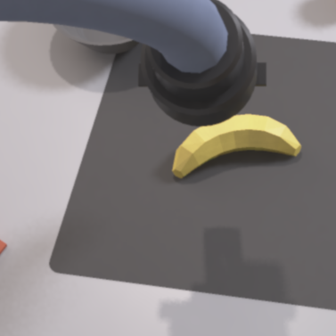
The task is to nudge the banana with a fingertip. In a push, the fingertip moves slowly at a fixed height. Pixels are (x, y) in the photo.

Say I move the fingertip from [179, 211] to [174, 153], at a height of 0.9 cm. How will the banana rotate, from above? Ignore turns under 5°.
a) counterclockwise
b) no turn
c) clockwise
c

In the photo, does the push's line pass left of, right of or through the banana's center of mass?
Left of it

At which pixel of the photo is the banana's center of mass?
[233, 139]

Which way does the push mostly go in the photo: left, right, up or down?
up
